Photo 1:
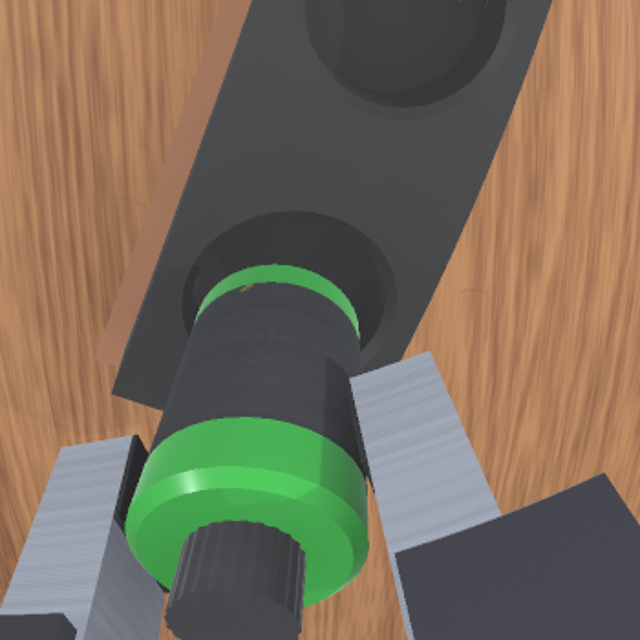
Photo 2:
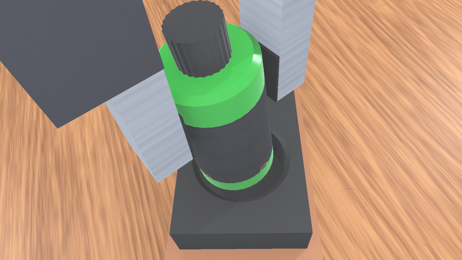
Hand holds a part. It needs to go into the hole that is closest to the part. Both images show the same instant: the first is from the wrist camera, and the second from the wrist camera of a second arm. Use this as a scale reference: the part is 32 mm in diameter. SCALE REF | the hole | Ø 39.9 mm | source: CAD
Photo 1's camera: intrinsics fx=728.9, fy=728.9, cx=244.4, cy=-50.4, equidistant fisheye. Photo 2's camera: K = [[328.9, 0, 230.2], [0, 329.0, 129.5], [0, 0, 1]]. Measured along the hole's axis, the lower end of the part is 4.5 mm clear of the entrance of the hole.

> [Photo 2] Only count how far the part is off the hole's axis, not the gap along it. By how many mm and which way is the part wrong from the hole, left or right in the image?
2 mm left
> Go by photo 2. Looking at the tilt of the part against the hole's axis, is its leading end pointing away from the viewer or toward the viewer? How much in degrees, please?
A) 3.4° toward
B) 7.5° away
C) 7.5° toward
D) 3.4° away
D
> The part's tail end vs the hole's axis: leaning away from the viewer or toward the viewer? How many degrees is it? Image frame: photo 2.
3.4° toward
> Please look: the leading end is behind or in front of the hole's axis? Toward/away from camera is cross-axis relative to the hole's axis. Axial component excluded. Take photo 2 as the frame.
In front
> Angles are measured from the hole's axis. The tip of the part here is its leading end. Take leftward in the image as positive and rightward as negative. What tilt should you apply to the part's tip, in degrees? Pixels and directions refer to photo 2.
5.1°
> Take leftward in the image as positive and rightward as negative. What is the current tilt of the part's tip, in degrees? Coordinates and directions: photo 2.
-5.1°
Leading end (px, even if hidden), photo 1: (277,328)
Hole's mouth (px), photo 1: (290,308)
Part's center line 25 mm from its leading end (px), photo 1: (267,403)
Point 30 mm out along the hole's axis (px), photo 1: (298,390)
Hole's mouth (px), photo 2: (240,156)
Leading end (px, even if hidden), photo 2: (236,157)
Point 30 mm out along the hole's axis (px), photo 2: (236,114)
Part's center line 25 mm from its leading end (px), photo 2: (226,125)
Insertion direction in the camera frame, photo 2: [0.08, 0.59, 0.80]
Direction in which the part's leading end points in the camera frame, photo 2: [0.16, 0.53, 0.83]
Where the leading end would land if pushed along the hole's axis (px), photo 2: (236,162)
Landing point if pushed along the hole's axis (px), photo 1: (276,318)
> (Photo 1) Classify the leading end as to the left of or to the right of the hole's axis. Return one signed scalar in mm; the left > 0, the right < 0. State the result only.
+3
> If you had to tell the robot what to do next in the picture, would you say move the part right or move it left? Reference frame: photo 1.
I'd say move it right.
